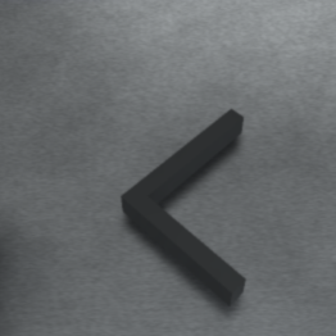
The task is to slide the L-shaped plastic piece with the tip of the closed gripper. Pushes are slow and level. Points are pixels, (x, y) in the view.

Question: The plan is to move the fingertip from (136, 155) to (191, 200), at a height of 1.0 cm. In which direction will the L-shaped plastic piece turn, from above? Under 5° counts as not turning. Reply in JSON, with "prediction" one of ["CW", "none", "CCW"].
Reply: {"prediction": "none"}
